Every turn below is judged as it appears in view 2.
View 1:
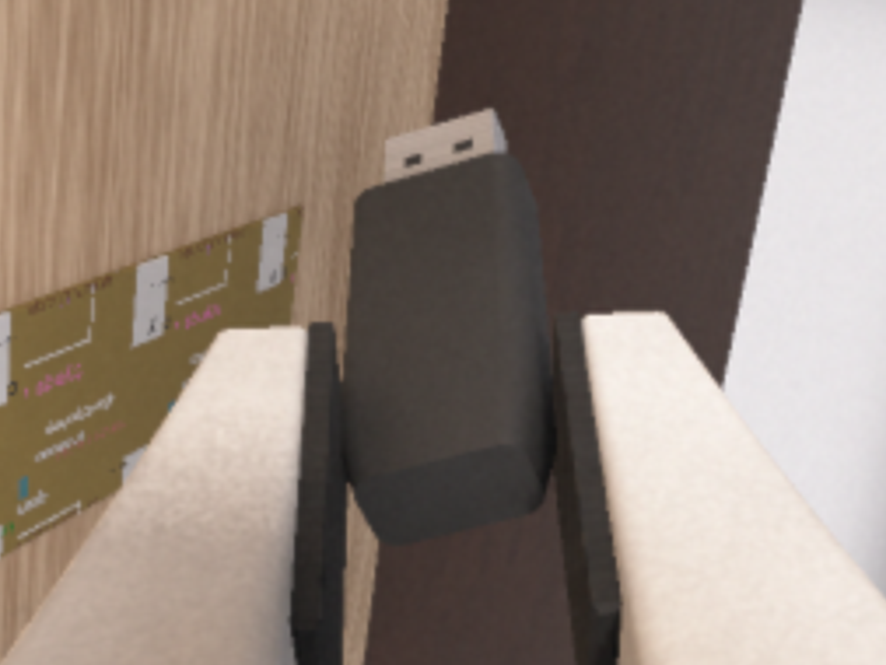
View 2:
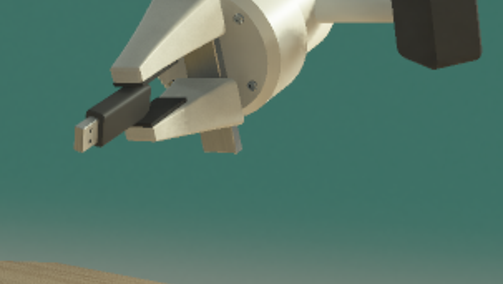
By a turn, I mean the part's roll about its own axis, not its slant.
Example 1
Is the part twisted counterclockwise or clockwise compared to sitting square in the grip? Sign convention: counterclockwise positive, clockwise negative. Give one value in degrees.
-18
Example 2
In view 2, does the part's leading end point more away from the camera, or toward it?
toward
